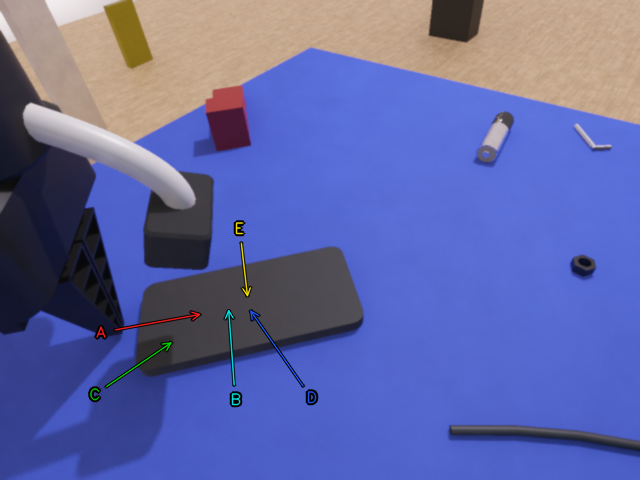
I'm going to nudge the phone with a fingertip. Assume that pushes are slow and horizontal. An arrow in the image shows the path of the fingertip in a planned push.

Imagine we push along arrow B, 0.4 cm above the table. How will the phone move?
It slides, and turns clockwise by about 15° (seen from above).

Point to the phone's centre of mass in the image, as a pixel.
(249, 305)
